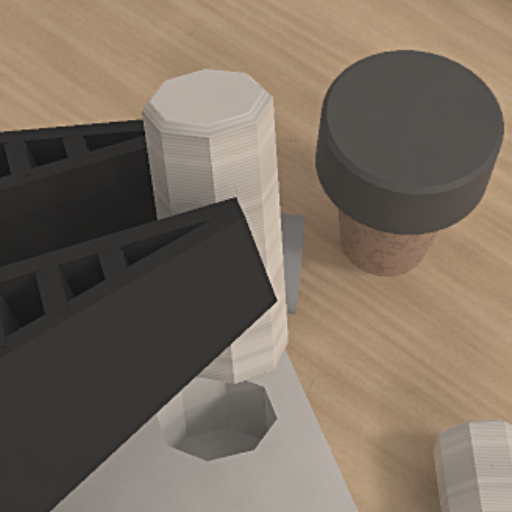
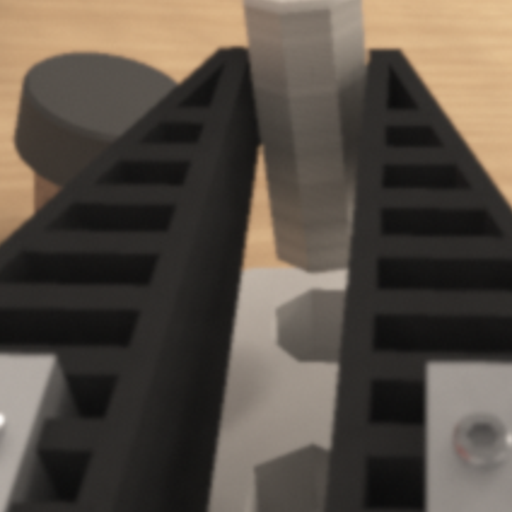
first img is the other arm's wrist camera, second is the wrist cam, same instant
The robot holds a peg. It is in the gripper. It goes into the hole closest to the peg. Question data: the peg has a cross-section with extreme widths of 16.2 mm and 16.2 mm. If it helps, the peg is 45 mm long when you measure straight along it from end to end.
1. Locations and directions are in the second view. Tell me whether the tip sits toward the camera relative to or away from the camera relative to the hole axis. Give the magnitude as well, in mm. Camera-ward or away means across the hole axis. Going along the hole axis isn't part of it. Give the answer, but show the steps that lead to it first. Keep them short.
The second view: tip at (326, 246), hole at (328, 324)
The first view: tip at (233, 351), hole at (216, 415)
Let g be the gap along the axis, d the offset away from the second view's camera, and s the offset to the right in the second view
s ≈ 0.2 mm
In the second view it looks 12.4 mm out along the axis: 0.77 g + 0.63 d = 12.4
In the first view it looks 3.6 mm across the axis (right is positive): 0.96 d + 0.29 s = 3.6
Solving: g = 13.1 mm, d = 3.7 mm
Final answer: away, 3.7 mm
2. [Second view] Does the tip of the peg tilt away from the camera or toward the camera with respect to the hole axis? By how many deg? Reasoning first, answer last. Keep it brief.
If it were straight, the peg would be seen about 55° from end-on
It's seen about 55° from end-on
Its tail end leans 55 - 55 = 0°
Final answer: 0 degrees
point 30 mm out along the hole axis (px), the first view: (201, 273)
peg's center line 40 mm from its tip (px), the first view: (209, 127)
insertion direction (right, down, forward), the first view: [0.07, 0.70, 0.71]
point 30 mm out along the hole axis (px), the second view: (322, 166)
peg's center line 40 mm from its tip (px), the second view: (303, 13)
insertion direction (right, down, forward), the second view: [0.00, 0.87, 0.49]
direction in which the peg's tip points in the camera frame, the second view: [0.05, 0.87, 0.49]
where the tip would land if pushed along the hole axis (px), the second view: (329, 309)
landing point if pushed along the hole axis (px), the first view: (237, 409)
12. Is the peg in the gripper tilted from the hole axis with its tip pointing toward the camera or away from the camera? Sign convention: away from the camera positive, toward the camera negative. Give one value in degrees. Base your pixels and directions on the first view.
-3
